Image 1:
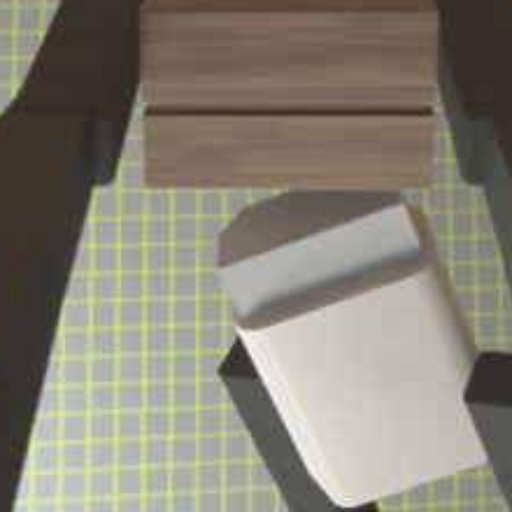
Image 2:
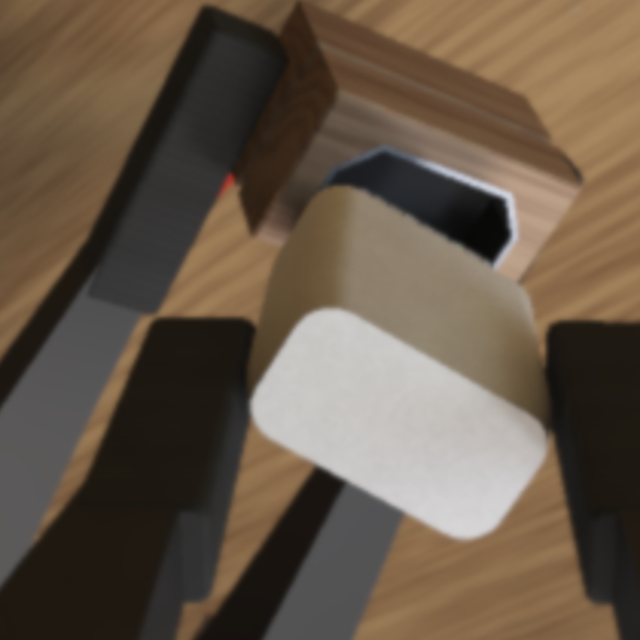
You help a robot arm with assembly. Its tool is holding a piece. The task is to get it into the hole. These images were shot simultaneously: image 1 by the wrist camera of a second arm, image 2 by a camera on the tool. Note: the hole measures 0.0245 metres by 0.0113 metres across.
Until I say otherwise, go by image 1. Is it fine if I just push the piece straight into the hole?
Not yet. Tilt the piece's back end 21° left and 8° closer to the camera, pivoting on its tip. Roll it 3° counterclockwise, as seen from its back end. Move the piece 2.2 mm left and 3.9 mm farther from the camera. Then guide it straight in.
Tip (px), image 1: (305, 209)
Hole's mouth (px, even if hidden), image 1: (288, 152)
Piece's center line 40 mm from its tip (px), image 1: (406, 434)
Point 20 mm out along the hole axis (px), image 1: (288, 292)
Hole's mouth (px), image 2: (421, 213)
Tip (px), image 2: (401, 263)
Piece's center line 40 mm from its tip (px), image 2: (400, 416)
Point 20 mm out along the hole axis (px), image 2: (470, 318)
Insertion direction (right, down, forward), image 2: [-0.27, -0.59, 0.76]
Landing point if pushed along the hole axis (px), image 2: (389, 234)
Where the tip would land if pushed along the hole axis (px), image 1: (305, 167)
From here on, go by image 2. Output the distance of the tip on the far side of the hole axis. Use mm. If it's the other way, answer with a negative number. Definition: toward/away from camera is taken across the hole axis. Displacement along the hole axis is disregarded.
0.9
